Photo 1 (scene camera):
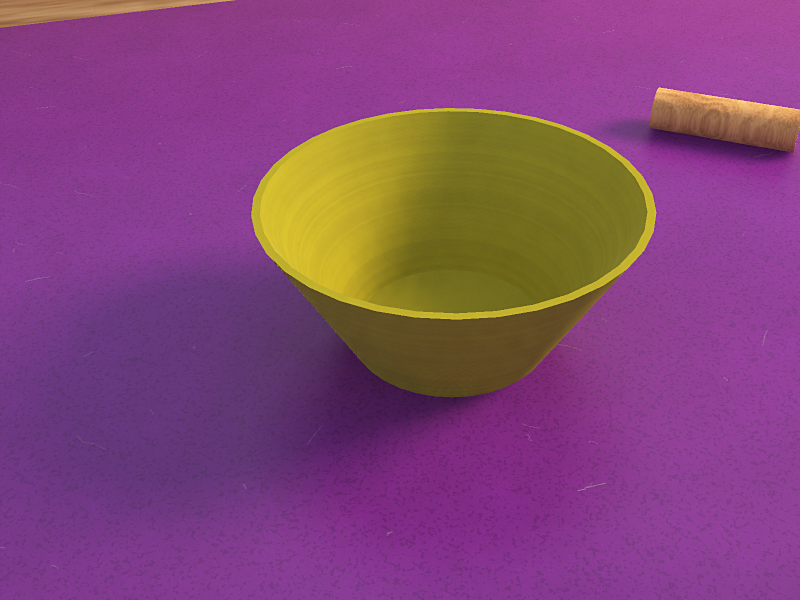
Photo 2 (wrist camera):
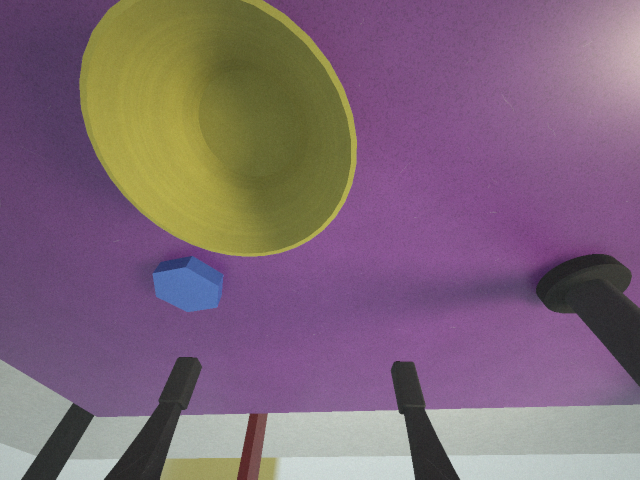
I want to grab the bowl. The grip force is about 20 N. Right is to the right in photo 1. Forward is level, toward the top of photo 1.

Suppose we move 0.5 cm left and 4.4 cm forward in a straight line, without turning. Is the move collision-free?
Yes
